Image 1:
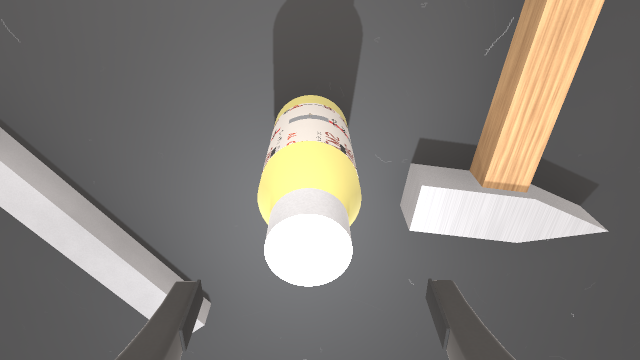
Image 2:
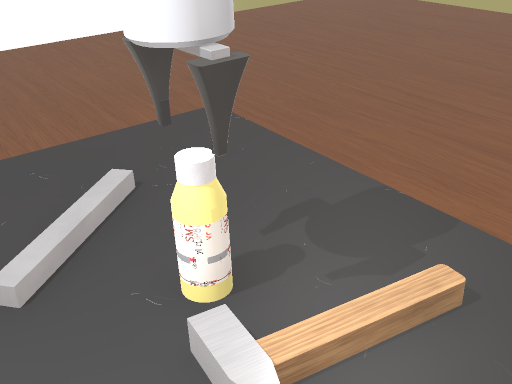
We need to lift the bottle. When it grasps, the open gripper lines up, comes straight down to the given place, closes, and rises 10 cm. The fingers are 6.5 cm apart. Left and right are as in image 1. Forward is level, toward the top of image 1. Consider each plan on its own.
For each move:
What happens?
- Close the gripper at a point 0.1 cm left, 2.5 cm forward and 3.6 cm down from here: The fingers miss it, and close on air.
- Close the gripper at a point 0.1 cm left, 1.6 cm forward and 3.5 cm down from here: It slips out as the fingers close.
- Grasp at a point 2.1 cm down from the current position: It's held firmly, and lifts cleanly.
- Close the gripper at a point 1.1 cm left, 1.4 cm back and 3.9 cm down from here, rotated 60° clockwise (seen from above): A finger catches its edge, and pushes it aside.
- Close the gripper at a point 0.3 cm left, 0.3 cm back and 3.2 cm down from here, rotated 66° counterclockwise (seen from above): It's held firmly, and lifts cleanly.
